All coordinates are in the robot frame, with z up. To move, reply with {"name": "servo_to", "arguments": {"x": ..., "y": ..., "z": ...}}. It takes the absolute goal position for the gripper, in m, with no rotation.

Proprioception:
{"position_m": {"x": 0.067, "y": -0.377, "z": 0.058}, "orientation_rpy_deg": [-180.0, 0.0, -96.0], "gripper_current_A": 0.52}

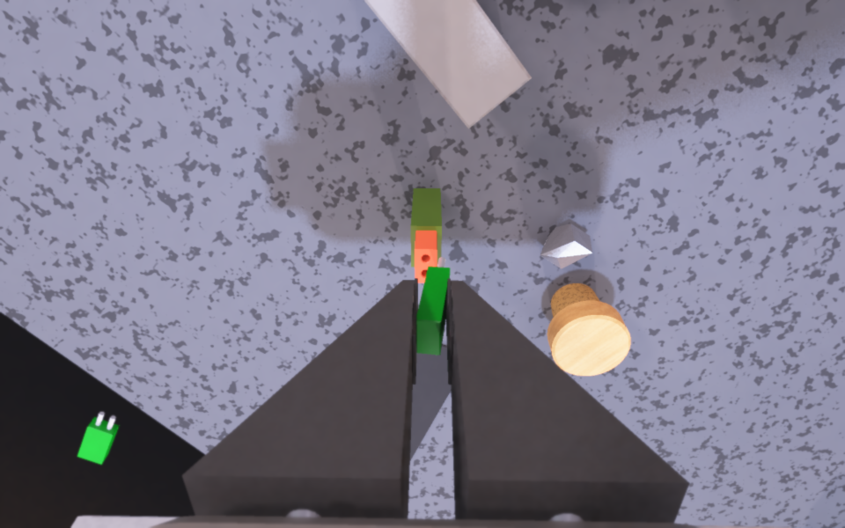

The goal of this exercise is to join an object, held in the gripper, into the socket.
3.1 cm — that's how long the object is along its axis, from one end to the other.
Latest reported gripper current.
0.52 A
